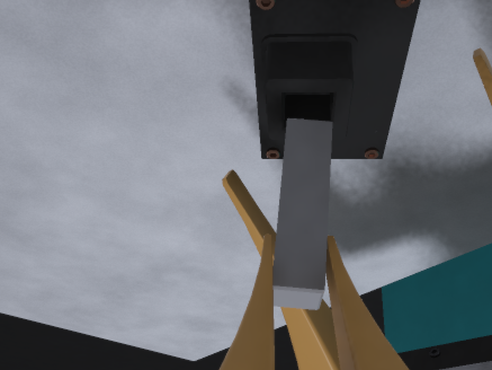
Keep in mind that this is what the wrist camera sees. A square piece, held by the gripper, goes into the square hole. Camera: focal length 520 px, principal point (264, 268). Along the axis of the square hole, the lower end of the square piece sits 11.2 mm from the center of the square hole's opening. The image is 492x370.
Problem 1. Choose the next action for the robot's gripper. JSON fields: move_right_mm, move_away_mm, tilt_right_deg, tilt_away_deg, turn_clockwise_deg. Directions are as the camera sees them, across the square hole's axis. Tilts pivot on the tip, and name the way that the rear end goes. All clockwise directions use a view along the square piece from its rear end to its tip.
{"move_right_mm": 0.0, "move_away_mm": 2.1, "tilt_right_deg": 3, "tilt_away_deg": -2, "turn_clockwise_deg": -3}

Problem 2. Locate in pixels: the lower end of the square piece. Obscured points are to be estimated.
(308, 133)

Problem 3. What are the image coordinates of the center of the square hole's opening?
(308, 112)

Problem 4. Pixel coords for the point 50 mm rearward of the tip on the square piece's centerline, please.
(298, 270)

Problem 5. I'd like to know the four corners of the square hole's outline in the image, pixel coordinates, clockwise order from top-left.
(283, 94), (334, 94), (330, 129), (284, 129)

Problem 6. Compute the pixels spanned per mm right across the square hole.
2.9

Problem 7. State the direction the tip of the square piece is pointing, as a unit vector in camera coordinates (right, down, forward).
[0.09, -0.90, 0.42]

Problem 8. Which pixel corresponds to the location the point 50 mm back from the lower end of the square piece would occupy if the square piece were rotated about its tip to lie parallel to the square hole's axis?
(308, 267)

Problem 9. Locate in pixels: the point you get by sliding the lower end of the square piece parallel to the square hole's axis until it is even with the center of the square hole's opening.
(307, 107)

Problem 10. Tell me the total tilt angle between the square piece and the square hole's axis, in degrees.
3.9 deg
